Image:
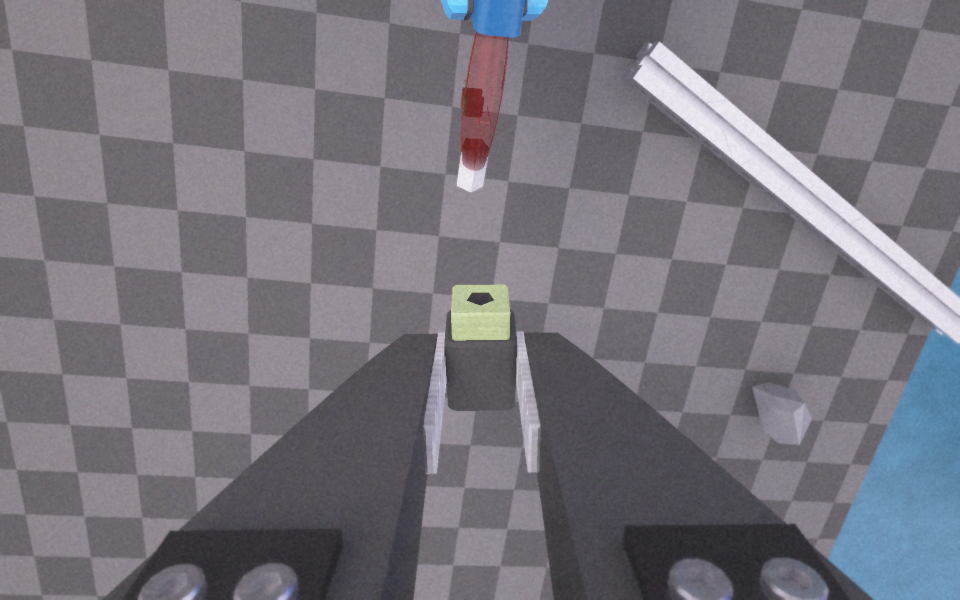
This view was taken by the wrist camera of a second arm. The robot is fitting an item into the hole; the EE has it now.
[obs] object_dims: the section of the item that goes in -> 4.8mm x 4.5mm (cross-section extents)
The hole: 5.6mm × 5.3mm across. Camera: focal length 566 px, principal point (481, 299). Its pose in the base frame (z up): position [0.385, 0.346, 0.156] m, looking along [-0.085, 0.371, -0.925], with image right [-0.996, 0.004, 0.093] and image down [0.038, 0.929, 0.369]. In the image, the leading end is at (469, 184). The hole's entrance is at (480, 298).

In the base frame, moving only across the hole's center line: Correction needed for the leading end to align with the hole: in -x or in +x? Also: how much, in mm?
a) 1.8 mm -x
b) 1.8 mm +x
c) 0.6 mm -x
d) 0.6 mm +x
a
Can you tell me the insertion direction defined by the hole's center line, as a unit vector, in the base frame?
[-0.02, 0.99, -0.15]
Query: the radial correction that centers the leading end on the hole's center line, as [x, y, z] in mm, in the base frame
[-1.8, 0.0, 0.2]
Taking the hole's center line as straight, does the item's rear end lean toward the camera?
Yes
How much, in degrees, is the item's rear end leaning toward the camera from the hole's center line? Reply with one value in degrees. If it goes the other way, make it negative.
19
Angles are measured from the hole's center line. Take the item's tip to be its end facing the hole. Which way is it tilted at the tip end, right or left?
left
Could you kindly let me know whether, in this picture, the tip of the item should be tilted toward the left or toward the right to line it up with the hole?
The tip should be tilted toward the right.
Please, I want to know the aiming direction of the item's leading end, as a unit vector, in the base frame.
[0.10, 0.88, -0.46]
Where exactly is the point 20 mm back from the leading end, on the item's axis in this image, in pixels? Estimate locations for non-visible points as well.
(485, 79)
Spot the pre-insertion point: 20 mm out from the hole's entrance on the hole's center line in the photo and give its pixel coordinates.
(479, 204)
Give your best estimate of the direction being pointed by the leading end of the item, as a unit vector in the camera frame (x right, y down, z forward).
[-0.14, 0.65, 0.75]
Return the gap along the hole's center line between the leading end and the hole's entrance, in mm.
23.9 mm
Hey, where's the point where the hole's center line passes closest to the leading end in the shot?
(479, 183)
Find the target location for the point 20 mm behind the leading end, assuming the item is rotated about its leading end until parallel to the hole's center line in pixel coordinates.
(467, 65)
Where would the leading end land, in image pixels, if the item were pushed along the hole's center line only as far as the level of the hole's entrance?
(471, 298)
